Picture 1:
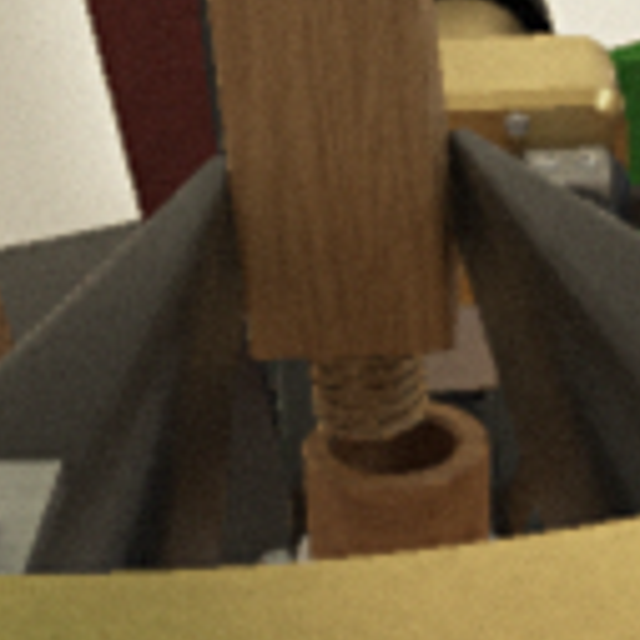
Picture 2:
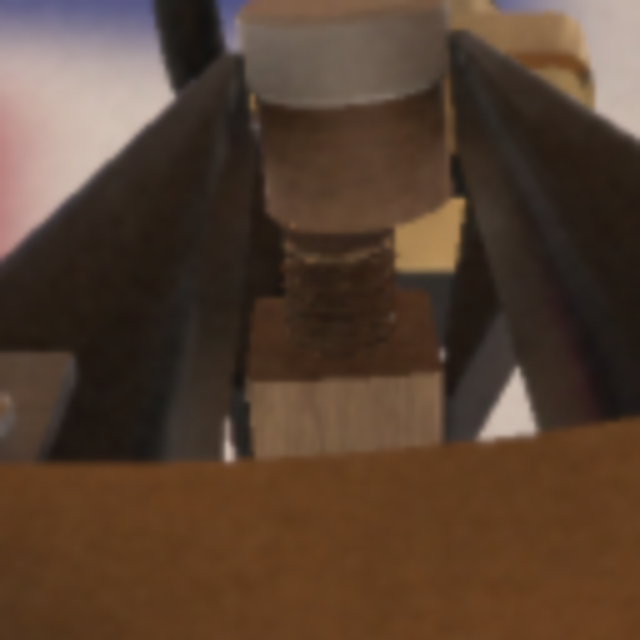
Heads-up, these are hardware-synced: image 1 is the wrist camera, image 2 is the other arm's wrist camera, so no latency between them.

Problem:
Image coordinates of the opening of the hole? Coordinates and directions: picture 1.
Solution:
(395, 440)

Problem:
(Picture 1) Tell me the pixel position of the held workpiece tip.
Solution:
(372, 413)

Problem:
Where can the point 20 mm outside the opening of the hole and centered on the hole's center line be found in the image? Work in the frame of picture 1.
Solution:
(390, 311)

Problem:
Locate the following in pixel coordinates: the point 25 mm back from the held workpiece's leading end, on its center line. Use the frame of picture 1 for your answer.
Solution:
(355, 252)

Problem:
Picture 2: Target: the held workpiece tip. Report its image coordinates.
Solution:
(337, 231)

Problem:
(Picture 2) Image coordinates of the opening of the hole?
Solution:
(359, 201)

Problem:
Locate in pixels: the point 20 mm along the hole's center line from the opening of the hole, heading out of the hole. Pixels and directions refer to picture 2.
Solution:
(371, 330)

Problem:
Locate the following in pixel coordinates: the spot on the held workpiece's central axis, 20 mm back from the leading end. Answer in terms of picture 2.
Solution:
(343, 356)

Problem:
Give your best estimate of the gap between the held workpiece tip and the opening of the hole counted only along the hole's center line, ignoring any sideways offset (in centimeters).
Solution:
0.34

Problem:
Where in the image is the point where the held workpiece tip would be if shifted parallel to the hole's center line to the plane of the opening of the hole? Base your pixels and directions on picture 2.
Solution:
(335, 208)

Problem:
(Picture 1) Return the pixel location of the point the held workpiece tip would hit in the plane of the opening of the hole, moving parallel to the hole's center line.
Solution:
(373, 433)

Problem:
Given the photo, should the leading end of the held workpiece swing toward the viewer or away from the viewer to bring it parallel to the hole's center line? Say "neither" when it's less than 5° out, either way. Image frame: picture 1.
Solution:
neither

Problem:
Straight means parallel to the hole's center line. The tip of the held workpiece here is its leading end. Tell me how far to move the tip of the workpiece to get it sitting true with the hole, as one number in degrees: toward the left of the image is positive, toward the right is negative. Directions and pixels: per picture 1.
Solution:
3°
